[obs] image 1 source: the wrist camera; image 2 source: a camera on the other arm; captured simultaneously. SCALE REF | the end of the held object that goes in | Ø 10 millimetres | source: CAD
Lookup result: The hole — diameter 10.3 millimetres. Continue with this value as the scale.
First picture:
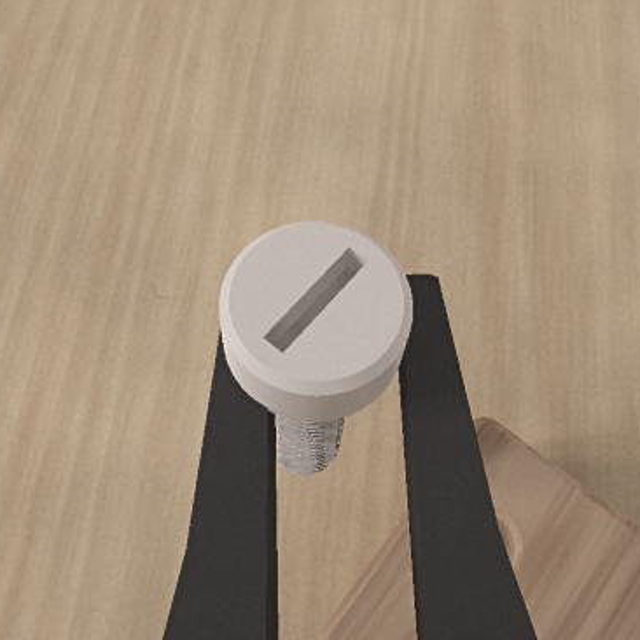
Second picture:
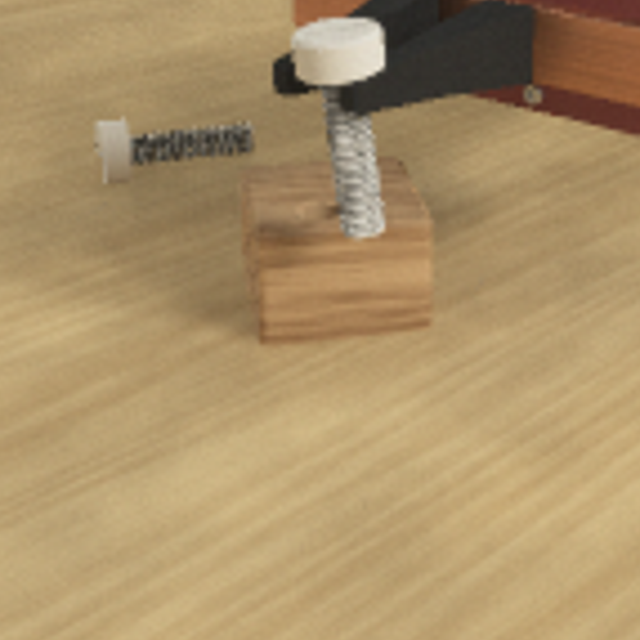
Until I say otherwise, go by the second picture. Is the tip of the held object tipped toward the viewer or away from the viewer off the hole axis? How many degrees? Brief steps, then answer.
If it were straight, the held object would be seen about 65° from end-on
It's seen about 64° from end-on
Its back end leans 65 - 64 = 1° toward the viewer, so its tip points away from the viewer
So: away, 1 deg
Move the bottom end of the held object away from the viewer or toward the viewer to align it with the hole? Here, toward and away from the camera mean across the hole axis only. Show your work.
Tip at (363, 229), hole at (321, 209)
Gap along the axis ≈ 6.9 mm
Pushed straight in, it lands at (363, 257)
Its miss has a component of 49.2 px toward the viewer
Scale that way ≈ 1.81 px/mm
Offset = 49.2 / 1.81 = 27.2 mm
So: away
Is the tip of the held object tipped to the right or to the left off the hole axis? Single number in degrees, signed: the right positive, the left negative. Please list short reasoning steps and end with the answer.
Tip at (363, 229)
30 mm back along its center line: (345, 103)
If it were straight, that would be at (361, 101)
The difference has a component of 15.8 px to the left
At about 4.73 px/mm, that's 15.8 / 4.73 = 3.3 mm
Its back end leans asin(3.3 / 30) = 6° that way, so its tip points to the right
So: 6
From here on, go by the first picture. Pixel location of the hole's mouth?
(480, 546)
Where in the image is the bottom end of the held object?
(305, 442)
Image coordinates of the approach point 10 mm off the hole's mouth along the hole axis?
(491, 539)
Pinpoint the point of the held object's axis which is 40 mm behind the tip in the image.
(315, 325)
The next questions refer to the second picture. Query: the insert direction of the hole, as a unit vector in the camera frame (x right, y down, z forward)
[-0.02, 0.92, 0.38]
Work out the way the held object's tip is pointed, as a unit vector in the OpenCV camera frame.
[0.09, 0.91, 0.41]
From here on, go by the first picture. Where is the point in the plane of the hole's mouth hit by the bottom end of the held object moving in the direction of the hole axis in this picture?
(307, 452)
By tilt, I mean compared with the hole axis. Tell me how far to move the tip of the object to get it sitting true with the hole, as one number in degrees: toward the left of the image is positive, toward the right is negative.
-4°
